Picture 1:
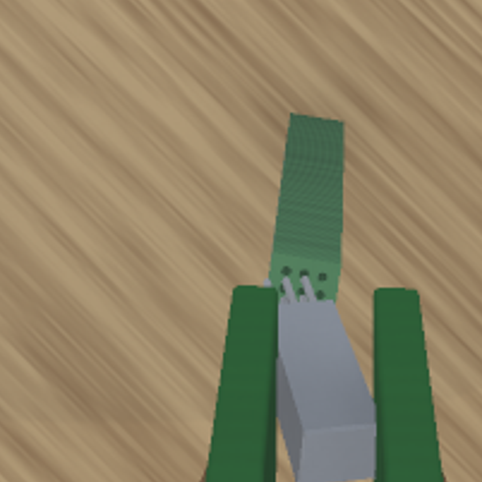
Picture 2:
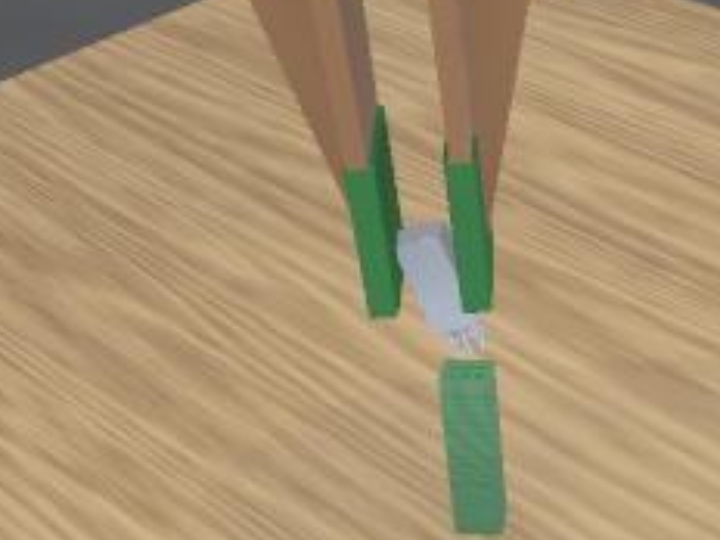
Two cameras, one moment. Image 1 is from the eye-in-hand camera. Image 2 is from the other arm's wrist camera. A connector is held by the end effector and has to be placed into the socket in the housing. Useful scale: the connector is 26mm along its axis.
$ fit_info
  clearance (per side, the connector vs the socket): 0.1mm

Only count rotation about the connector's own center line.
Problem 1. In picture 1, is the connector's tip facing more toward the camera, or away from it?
Away
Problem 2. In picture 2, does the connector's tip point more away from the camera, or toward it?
Away
